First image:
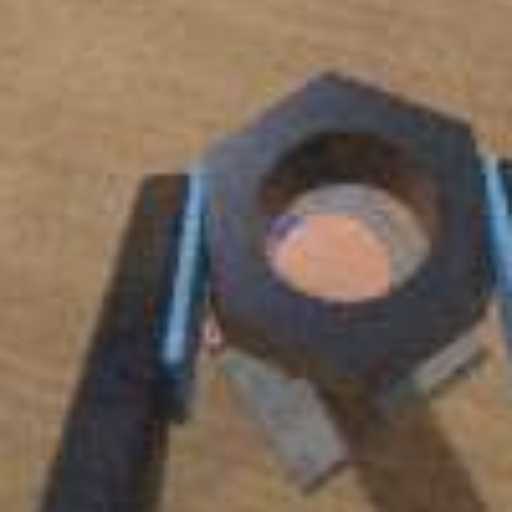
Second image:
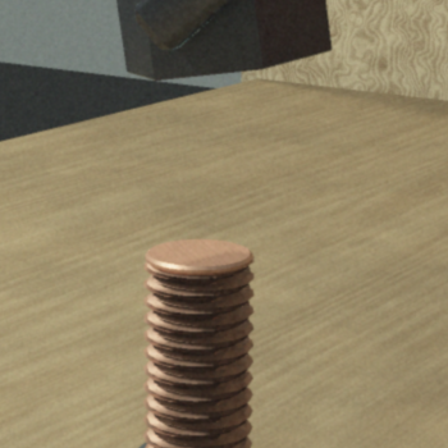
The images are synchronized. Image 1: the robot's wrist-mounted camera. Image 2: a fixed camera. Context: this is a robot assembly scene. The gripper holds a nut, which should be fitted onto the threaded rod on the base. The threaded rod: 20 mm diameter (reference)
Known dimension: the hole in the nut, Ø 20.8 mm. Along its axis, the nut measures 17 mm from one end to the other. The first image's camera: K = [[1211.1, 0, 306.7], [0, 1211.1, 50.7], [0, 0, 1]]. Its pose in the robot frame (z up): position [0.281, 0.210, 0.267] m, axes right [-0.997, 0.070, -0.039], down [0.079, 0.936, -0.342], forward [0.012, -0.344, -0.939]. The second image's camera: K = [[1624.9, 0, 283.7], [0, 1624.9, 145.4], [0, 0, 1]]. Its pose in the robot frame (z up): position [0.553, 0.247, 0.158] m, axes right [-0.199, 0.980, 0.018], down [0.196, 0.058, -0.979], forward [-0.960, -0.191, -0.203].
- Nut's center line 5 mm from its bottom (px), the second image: (224,33)
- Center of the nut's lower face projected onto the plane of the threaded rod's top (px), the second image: (226,250)
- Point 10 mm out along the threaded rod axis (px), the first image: (330,261)
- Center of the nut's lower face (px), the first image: (347,260)
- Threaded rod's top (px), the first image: (332,273)
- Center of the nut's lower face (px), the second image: (228,62)
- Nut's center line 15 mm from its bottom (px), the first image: (345,218)
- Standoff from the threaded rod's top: 34.2 mm
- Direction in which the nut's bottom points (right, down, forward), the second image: [0.13, 0.98, 0.17]
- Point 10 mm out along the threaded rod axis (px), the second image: (199,197)
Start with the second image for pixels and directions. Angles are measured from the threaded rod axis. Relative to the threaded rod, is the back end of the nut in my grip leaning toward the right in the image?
No
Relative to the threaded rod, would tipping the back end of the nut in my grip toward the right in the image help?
Yes
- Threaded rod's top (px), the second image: (199,252)
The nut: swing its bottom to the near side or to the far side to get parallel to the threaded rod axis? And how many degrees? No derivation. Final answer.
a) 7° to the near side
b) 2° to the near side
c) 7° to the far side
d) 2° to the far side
d
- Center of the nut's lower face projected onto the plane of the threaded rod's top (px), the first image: (349,300)
